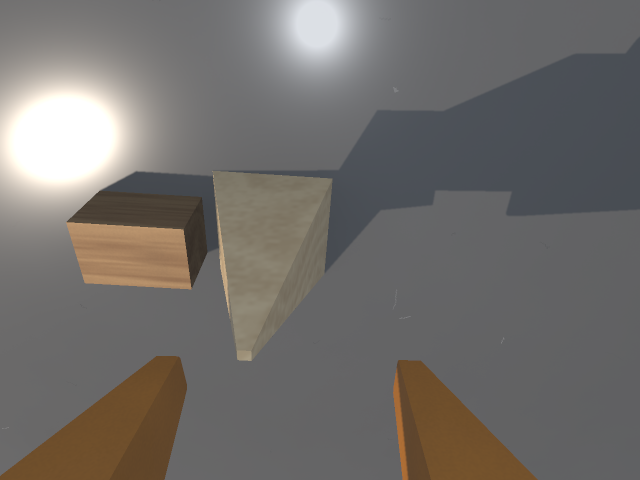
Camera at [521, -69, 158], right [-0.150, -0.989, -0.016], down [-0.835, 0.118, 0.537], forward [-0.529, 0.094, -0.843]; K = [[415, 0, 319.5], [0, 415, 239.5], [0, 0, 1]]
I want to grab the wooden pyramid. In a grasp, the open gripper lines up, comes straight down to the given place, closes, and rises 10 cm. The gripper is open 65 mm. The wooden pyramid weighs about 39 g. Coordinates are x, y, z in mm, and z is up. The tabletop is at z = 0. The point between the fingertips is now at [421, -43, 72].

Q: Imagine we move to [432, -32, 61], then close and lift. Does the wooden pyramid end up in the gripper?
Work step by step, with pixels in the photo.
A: Open fingertips: [149, 322] and [354, 326]
Their height above the table: 61 mm
Way in: clear.
The fingers overlap it by 13 mm from their tips.
Width at the pads: 11 mm
Once gripped, the pads press on it about 15° from head-on.
Weight: about 39 g
Center of mass: [267, 251], 0 mm horizontally from the middle of where it's gripped
The pads can hold that.
Answer: Yes
